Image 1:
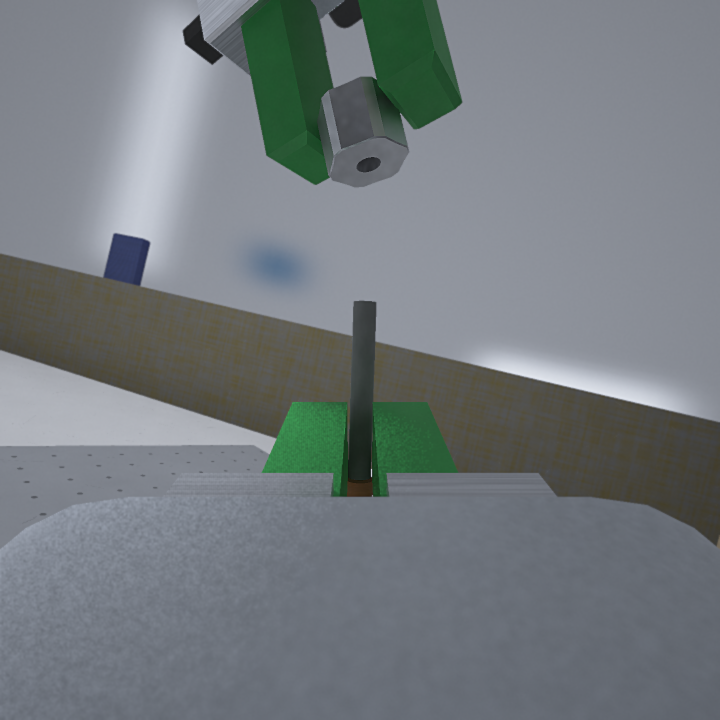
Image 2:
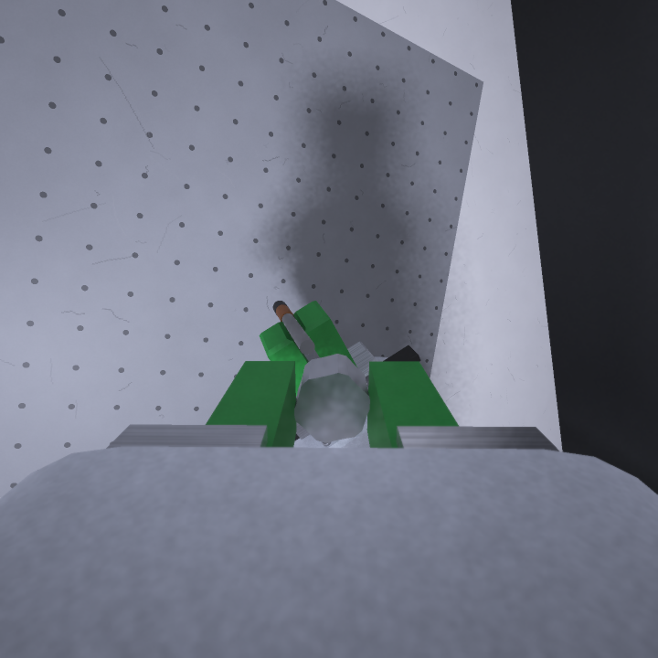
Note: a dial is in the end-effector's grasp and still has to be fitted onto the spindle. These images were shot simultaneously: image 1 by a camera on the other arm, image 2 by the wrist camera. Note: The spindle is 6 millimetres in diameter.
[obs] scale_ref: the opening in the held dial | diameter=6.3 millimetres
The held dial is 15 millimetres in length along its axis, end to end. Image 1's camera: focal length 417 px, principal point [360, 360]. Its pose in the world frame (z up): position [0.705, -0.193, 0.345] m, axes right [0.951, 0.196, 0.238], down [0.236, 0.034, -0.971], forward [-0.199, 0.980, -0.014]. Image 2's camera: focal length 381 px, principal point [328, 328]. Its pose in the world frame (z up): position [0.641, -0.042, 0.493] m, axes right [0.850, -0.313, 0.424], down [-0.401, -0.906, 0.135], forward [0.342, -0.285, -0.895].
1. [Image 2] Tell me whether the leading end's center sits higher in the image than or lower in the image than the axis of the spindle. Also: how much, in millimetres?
1.1 mm lower
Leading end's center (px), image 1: [368, 164]
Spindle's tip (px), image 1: [365, 302]
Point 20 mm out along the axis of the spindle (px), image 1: [367, 223]
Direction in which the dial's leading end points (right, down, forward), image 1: [0.21, 0.97, -0.11]
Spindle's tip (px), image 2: [307, 347]
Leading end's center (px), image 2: [332, 385]
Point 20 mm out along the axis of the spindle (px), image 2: [319, 365]
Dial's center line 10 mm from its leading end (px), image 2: [332, 399]
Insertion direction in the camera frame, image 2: [-0.27, -0.26, 0.93]
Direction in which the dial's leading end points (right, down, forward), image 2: [0.01, -0.27, 0.96]
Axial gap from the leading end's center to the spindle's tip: 34.2 mm
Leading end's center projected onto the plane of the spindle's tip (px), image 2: [308, 349]
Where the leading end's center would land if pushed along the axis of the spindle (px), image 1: [364, 301]
